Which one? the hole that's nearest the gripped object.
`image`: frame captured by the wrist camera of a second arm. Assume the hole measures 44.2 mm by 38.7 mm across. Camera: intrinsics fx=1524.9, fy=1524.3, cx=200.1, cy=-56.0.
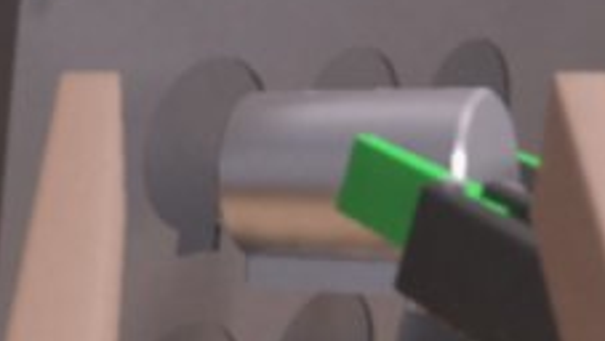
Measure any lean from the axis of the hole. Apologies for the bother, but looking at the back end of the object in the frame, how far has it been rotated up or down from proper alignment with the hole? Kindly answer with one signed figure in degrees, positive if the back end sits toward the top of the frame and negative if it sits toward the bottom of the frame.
+16°
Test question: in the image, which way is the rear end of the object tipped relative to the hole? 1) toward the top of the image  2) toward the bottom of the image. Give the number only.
1
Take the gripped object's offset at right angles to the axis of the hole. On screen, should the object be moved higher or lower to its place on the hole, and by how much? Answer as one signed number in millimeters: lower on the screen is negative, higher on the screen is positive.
+3 mm
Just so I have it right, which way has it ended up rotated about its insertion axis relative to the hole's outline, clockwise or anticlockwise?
Clockwise
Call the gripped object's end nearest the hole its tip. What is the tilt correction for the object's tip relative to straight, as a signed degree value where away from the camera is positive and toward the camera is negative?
+11°
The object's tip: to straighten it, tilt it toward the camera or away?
Away, by 11°.
